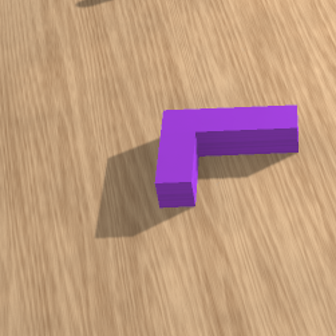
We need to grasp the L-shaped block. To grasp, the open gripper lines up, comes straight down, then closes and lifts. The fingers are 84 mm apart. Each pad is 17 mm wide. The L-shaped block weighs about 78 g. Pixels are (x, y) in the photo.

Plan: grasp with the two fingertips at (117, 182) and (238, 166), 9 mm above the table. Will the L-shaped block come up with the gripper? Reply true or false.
true
